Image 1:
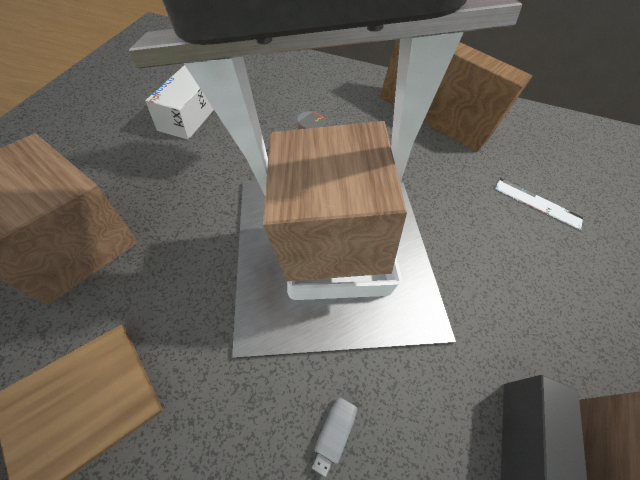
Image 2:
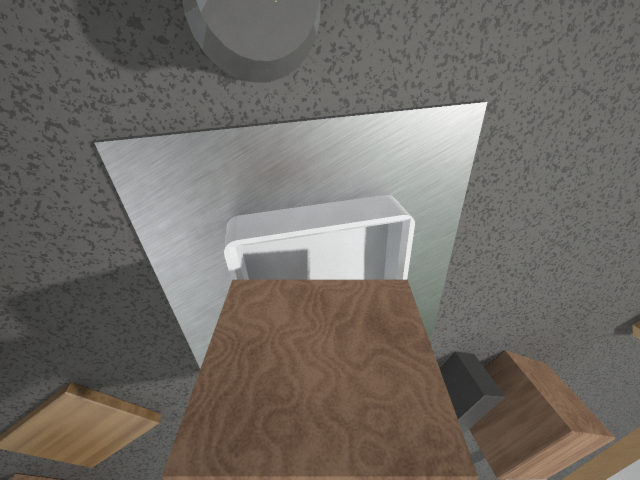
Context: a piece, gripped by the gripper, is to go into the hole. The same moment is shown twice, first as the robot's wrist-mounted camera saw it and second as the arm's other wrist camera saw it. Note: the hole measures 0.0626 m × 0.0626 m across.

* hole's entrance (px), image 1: [340, 237]
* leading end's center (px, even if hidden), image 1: [335, 234]
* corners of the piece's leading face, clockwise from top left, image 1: [290, 203], [375, 195], [389, 273], [288, 280]
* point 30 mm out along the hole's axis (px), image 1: [348, 209]
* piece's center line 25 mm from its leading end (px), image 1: [333, 209]
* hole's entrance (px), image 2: [327, 298]
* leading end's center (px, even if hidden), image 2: [320, 334]
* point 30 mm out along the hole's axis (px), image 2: [346, 361]
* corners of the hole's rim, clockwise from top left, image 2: [235, 250], [405, 223], [391, 333], [263, 359]
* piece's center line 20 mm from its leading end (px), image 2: [320, 382]
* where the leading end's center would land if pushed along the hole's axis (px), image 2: [314, 311]
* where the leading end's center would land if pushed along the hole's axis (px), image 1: [332, 245]

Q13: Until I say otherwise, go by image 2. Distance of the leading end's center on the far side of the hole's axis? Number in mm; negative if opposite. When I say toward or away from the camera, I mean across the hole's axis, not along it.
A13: 5.2

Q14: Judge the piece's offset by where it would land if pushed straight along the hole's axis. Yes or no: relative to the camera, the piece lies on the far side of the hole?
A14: Yes

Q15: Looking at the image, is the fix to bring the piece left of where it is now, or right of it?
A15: The fix is to bring it right.

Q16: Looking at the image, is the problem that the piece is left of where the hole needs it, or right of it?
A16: It's left of it.

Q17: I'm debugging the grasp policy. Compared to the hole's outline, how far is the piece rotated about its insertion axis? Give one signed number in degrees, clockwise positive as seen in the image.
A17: 3°

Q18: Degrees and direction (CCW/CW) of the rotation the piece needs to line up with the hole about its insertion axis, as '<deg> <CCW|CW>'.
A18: 3 CCW

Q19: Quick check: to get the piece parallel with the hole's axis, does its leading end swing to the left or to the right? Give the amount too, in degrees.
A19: 11° left

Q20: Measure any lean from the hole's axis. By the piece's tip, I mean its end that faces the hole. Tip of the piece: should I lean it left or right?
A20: Left.

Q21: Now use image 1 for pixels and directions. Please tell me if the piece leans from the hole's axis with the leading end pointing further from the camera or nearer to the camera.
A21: further

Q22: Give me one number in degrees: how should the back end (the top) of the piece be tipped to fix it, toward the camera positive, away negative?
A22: -4°

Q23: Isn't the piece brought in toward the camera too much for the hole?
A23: Yes
